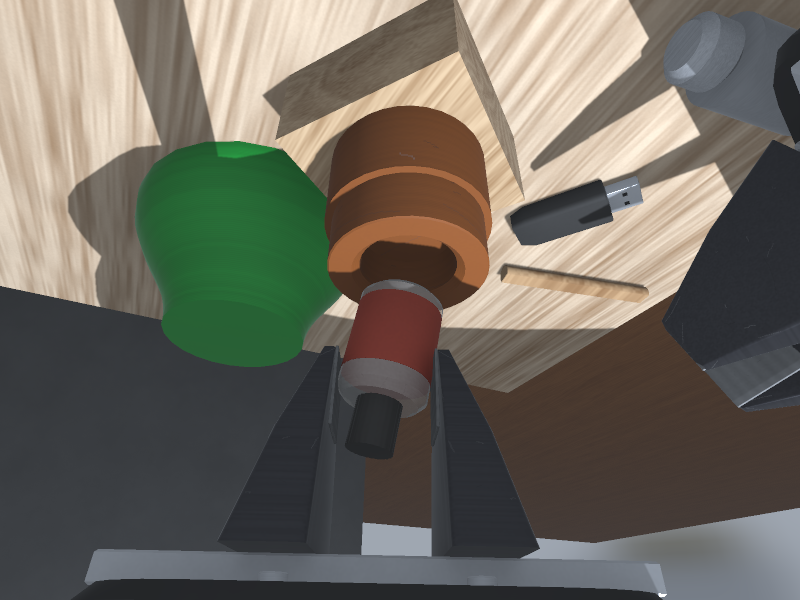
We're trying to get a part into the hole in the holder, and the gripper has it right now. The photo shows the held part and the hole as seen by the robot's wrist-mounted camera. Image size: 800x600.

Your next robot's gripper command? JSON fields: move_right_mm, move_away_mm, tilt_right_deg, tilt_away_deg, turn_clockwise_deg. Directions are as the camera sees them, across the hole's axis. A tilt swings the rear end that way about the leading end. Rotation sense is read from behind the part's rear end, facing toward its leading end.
{"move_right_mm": 1.4, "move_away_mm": -10.2, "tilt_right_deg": 10, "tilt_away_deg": 0, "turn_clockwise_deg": 0}
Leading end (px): (403, 300)
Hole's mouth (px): (408, 272)
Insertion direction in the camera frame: [0.01, -0.83, 0.55]
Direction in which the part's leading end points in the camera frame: [0.19, -0.82, 0.54]
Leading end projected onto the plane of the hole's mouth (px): (403, 294)
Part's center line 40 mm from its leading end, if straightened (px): (402, 442)
